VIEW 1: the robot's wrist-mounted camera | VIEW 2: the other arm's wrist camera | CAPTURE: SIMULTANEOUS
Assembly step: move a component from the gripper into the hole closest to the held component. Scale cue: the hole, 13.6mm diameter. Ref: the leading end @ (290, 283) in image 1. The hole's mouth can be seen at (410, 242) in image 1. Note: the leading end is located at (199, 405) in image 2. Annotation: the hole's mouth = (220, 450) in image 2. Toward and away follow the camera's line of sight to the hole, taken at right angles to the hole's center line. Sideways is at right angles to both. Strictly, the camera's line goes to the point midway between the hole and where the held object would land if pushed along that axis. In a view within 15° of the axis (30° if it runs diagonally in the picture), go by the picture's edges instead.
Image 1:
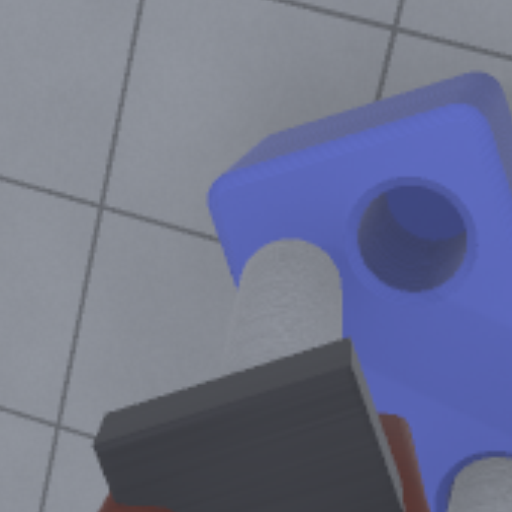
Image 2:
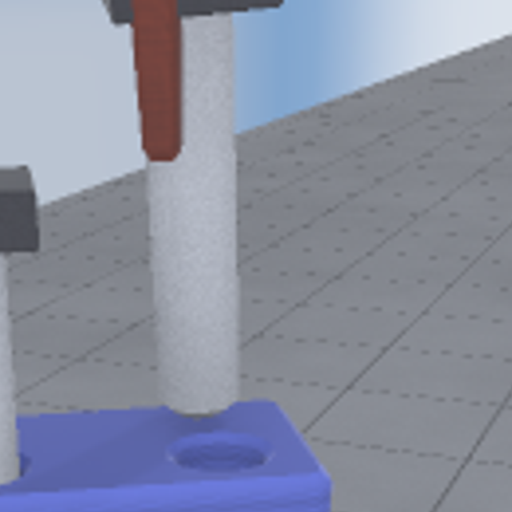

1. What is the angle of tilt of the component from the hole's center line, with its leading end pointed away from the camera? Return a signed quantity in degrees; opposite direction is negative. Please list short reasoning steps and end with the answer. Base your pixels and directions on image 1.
Leading end at (290, 283)
50 mm back along its center line: (274, 440)
If it were straight, that would be at (182, 435)
The difference has a component of 41.0 px toward the camera
At about 9.89 px/mm, that's 41.0 / 9.89 = 4.1 mm
Its tail end leans asin(4.1 / 50) = 5° that way, so its leading end points away from the camera
So: 5
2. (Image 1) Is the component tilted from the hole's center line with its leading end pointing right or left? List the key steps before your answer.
Leading end at (290, 283)
50 mm back along its center line: (274, 440)
If it were straight, that would be at (182, 435)
The difference has a component of 81.3 px right
At about 10.92 px/mm, that's 81.3 / 10.92 = 7.4 mm
Its tail end leans asin(7.4 / 50) = 9° that way, so its leading end points left
So: left
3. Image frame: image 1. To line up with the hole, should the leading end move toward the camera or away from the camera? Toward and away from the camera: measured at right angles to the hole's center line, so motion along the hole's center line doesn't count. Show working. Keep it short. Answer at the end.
Image 1: leading end at (290, 283), hole at (410, 242)
Image 2: leading end at (199, 405), hole at (220, 450)
Let g be the gap along the axis, d the offset away from image 1's camera, and s the offset to the right in image 1
s ≈ -9.9 mm
In image 1 it looks 11.2 mm out along the axis: 0.28 g + 0.96 d + 0.09 s = 11.2
In image 2 it looks 7.3 mm out along the axis: 0.93 g + 0.22 d - 0.28 s = 7.3
Solving: g = 2.0 mm, d = 12.0 mm
So: toward
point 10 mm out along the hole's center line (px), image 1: (399, 263)
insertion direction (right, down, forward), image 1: [0.23, -0.22, 0.95]
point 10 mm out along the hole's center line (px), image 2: (220, 386)
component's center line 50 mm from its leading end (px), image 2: (187, 81)
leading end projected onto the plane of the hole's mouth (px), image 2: (199, 417)
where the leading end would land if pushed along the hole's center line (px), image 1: (294, 279)
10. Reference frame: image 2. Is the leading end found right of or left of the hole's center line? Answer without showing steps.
left
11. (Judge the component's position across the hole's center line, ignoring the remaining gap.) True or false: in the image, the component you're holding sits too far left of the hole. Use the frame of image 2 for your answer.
True
